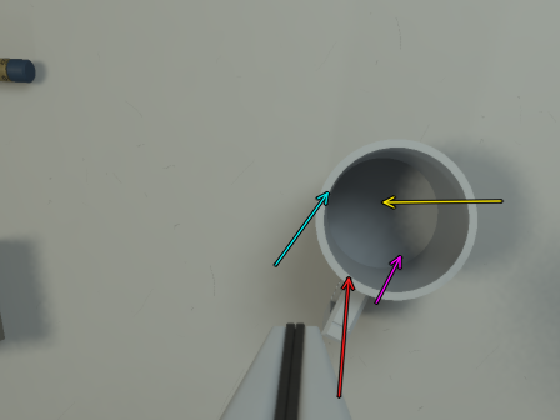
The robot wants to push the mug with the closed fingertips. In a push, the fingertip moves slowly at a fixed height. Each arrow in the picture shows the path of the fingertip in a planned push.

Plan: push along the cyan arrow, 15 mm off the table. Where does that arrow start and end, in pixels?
From (275, 265) to (327, 193)

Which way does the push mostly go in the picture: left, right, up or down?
up

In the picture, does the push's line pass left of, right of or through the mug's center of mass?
Left of it

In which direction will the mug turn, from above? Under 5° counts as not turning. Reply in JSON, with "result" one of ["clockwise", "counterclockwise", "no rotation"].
{"result": "clockwise"}
